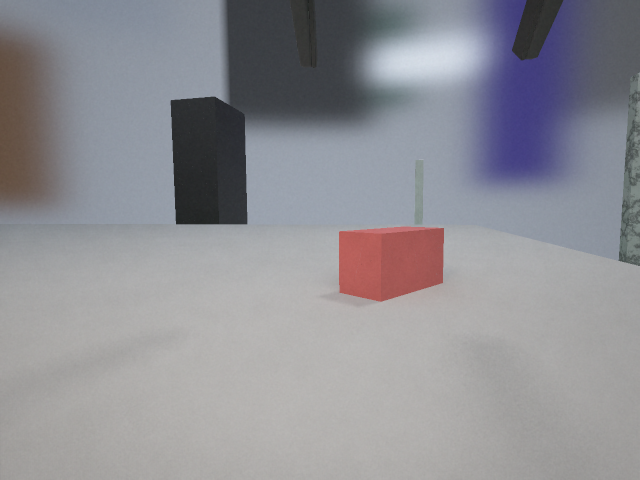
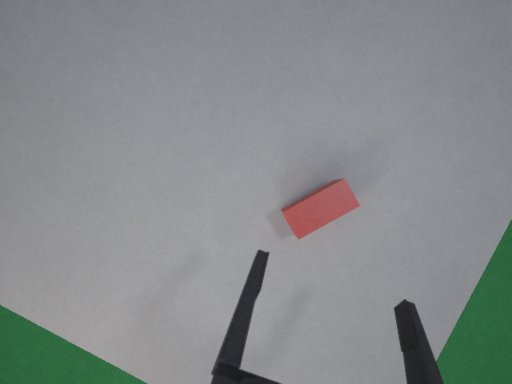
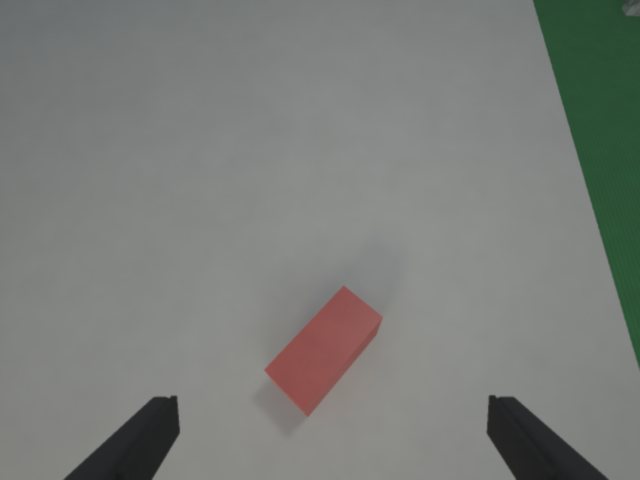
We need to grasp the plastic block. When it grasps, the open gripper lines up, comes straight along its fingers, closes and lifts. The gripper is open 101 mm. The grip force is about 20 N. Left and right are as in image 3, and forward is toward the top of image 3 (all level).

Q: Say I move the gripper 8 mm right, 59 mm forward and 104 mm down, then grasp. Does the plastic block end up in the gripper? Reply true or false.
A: true

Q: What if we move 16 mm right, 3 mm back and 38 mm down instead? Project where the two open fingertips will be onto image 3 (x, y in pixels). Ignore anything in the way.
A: (250, 430) and (495, 430)

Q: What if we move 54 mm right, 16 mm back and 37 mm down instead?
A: (341, 469) and (603, 470)

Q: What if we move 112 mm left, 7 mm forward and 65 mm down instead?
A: (10, 412) and (207, 412)

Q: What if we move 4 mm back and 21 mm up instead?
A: (148, 423) and (519, 424)

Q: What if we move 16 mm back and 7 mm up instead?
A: (159, 473) and (509, 474)

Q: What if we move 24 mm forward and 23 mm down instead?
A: (210, 355) and (452, 354)

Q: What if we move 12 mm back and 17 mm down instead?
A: (190, 456) and (477, 457)
